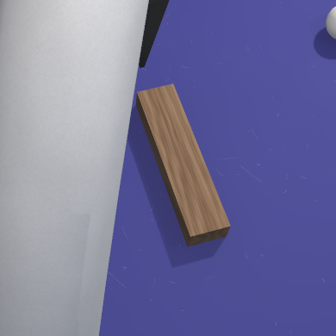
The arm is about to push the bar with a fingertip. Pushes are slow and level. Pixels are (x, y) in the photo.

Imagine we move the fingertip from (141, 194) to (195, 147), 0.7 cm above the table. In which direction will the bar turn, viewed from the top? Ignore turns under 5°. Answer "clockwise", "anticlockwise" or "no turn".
no turn
